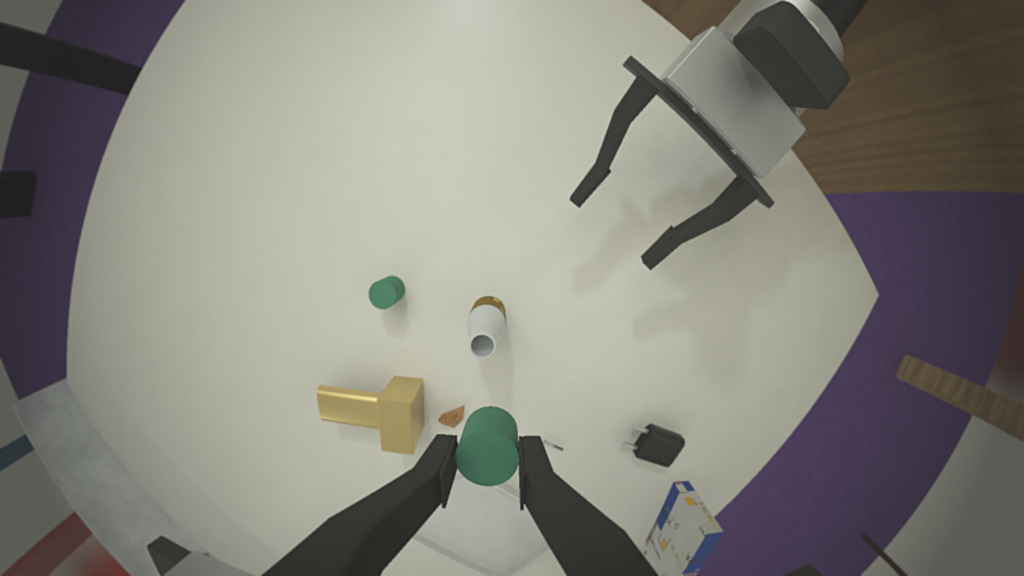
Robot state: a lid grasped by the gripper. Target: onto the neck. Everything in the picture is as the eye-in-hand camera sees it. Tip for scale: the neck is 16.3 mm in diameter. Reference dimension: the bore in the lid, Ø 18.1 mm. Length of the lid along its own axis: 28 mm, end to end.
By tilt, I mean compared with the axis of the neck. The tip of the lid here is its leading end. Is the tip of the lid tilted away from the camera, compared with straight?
Yes
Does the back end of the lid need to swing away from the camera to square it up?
Yes
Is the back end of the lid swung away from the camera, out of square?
No
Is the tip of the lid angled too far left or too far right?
Too far right
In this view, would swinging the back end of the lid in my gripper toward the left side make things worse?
Yes
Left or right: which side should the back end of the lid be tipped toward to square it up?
Right
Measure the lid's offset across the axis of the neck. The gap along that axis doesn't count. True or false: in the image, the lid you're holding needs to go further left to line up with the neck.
True
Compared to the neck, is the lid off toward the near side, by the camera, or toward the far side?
Toward the far side, 14.3 mm.
